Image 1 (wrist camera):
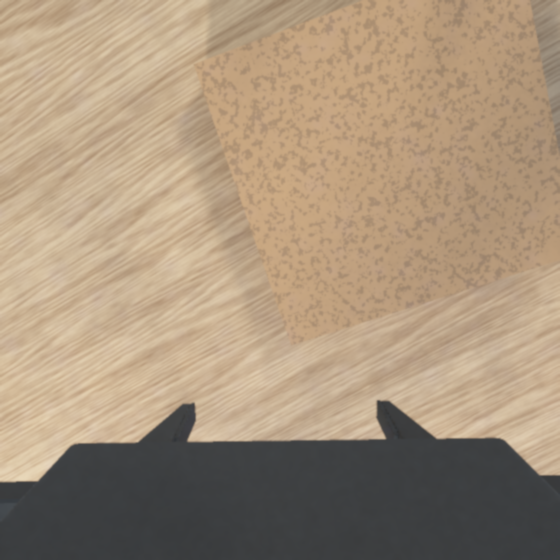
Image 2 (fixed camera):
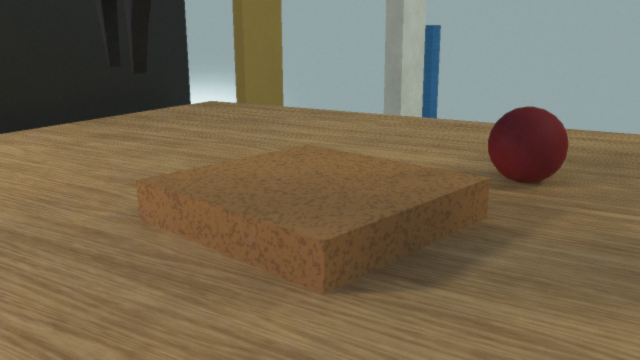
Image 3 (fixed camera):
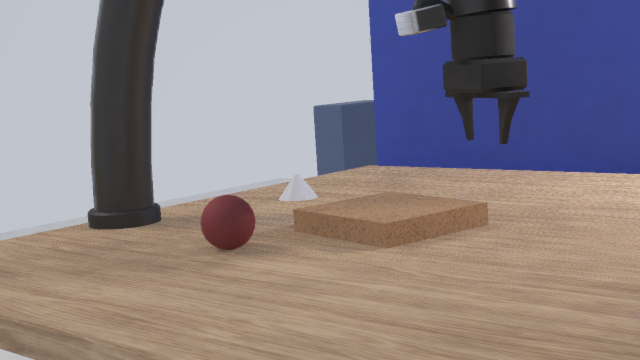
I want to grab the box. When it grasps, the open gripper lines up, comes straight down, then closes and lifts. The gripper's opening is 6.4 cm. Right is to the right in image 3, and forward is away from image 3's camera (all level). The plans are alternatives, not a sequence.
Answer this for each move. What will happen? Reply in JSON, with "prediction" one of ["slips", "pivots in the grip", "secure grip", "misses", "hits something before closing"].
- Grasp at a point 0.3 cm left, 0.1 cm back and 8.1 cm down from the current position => {"prediction": "slips"}
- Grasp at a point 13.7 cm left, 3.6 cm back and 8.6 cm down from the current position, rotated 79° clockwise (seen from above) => {"prediction": "hits something before closing"}
